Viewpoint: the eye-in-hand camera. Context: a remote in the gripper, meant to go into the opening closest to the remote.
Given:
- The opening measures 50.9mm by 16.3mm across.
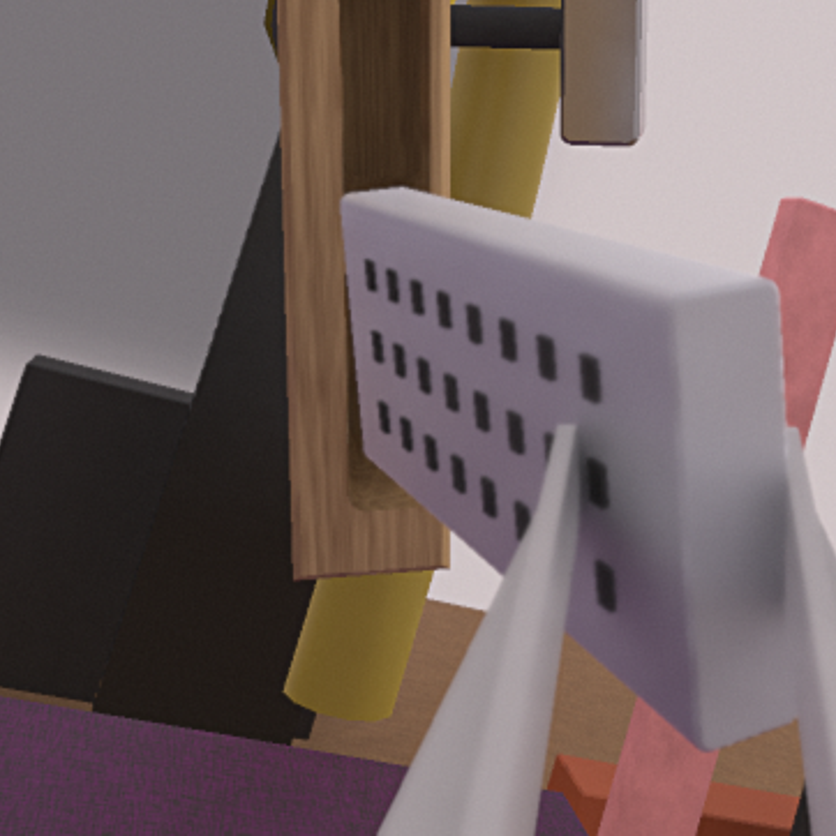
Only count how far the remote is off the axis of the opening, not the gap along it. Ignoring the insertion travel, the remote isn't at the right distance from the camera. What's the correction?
Move it farther from the camera.
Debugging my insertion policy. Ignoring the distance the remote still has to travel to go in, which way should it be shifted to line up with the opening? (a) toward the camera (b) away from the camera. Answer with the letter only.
b
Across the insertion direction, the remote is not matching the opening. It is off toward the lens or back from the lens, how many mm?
Toward the lens, 19.2 mm.
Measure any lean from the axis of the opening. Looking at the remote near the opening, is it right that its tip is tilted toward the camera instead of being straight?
No
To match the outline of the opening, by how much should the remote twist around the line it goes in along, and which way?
Clockwise, 4°.
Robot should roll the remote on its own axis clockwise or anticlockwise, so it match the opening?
clockwise
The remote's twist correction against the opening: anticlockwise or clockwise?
The twist correction is clockwise.
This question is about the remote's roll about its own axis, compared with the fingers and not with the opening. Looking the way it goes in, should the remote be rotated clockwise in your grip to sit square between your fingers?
Yes
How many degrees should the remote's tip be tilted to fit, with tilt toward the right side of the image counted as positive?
16°
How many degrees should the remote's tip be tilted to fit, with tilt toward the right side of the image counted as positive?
16°
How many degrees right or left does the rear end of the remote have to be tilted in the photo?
16° left.
